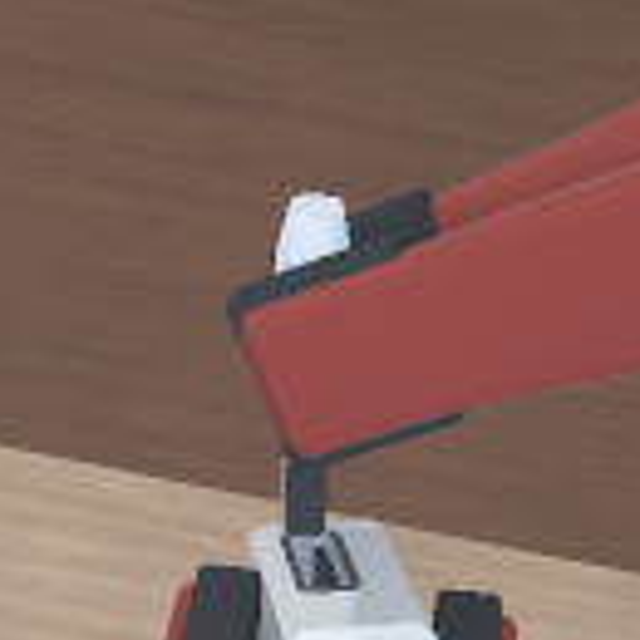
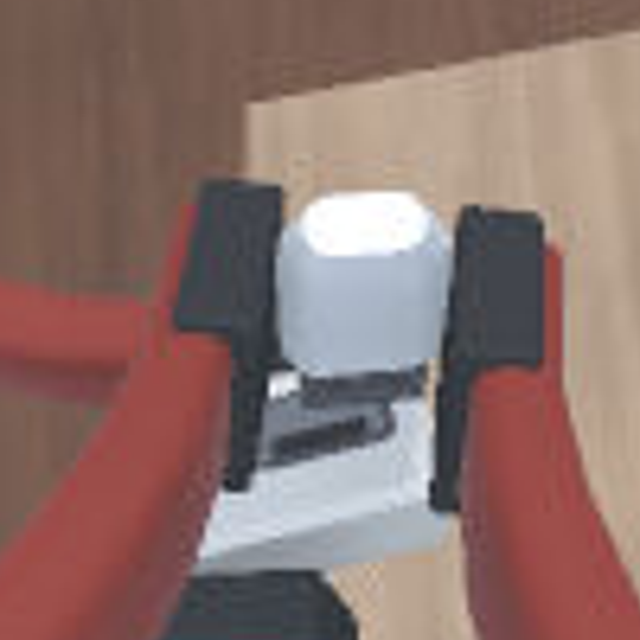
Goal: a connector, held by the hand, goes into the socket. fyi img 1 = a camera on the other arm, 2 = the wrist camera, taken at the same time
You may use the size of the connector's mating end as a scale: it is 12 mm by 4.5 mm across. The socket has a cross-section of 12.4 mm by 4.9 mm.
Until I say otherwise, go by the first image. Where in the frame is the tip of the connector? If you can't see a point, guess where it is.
[303, 510]
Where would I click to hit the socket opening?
[319, 560]
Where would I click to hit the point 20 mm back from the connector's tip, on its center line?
[311, 340]
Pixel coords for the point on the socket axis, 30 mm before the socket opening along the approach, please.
[328, 300]
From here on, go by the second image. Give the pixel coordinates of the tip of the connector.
[360, 383]
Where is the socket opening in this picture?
[316, 421]
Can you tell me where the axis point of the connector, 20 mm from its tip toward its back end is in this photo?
[362, 297]
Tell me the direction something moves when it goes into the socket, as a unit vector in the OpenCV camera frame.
[0.00, 0.54, 0.84]
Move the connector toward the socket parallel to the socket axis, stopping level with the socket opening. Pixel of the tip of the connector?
[361, 399]
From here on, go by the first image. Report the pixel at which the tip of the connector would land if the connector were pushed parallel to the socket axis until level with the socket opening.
[302, 542]
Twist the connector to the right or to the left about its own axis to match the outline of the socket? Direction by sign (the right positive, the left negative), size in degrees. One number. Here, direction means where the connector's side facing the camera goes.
9
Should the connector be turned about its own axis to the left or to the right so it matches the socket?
Right
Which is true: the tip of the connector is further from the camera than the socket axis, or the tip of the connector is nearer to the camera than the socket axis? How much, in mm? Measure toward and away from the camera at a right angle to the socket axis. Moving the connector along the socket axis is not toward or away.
4 mm further
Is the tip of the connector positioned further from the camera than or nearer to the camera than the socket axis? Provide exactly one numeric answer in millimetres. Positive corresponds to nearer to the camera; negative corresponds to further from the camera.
-4
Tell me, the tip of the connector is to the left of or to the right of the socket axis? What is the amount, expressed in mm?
2 mm left
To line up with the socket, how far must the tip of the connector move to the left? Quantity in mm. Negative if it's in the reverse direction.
-2
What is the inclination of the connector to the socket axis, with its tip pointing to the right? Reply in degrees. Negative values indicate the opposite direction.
-1
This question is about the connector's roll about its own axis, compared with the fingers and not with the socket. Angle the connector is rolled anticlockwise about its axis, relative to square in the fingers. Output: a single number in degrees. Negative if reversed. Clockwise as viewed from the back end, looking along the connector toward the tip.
12
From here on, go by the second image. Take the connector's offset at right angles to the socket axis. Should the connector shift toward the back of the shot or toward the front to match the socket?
Toward the front
